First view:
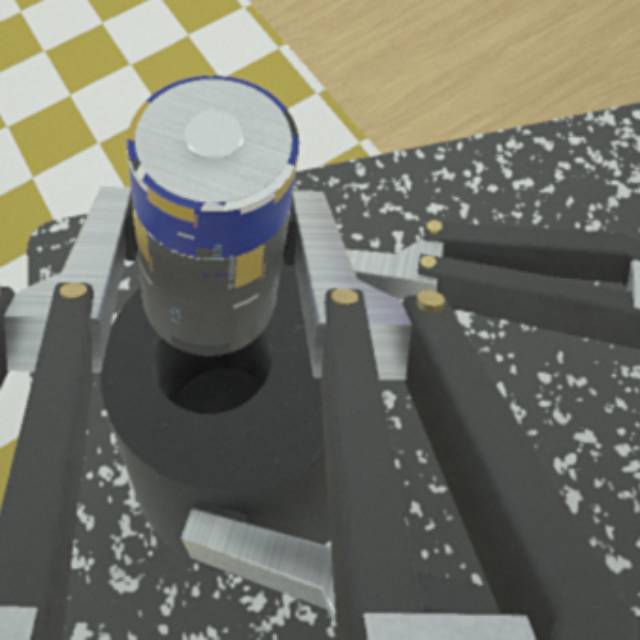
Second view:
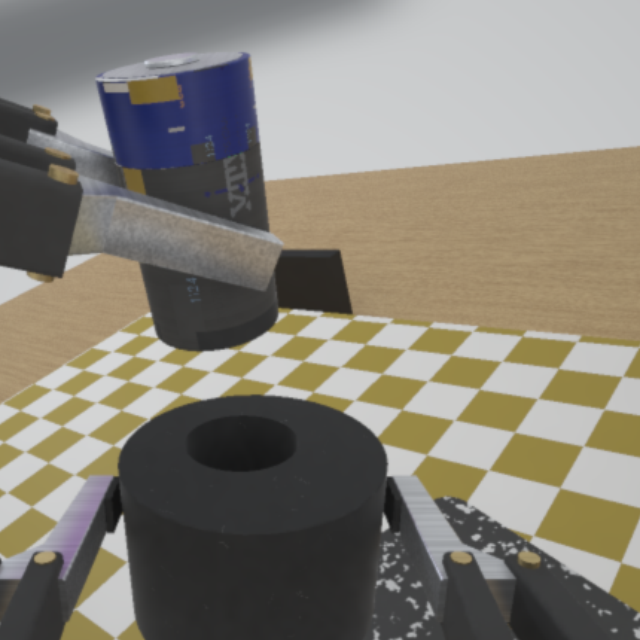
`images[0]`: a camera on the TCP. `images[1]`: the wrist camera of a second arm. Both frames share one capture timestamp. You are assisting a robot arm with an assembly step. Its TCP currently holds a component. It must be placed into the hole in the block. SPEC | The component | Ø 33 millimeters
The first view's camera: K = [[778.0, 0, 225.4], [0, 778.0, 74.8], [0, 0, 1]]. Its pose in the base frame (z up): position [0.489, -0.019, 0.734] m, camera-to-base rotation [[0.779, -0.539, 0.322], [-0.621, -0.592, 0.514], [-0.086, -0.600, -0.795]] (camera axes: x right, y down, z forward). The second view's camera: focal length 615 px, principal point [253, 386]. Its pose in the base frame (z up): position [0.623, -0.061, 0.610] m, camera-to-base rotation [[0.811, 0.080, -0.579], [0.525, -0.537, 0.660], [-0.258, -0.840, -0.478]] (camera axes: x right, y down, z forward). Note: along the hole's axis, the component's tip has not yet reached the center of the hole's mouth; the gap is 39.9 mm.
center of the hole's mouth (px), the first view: [212, 357]
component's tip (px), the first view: [209, 291]
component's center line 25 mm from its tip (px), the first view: [210, 237]
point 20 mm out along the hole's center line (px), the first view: [204, 315]
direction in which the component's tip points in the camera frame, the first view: [-0.03, 0.68, 0.73]
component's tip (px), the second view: [217, 320]
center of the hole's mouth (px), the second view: [241, 441]
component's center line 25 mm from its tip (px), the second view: [201, 229]
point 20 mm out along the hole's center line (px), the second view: [240, 380]
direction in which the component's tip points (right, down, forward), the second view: [0.12, 0.82, 0.55]
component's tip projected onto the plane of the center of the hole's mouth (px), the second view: [221, 451]
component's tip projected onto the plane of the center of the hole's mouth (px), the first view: [224, 380]
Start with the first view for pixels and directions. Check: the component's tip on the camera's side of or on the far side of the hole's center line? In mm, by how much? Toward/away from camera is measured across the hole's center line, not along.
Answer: 7.9 mm to the camera's side
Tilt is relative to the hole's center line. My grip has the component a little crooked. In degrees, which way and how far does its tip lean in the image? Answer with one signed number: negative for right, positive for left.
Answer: 5°
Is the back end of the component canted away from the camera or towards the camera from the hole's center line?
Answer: towards
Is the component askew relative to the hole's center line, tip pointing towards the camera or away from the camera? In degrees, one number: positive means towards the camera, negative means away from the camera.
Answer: -10
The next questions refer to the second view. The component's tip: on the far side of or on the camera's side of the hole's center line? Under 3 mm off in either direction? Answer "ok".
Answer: camera's side
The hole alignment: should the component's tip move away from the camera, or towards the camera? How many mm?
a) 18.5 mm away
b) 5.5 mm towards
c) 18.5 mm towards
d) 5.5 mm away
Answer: d
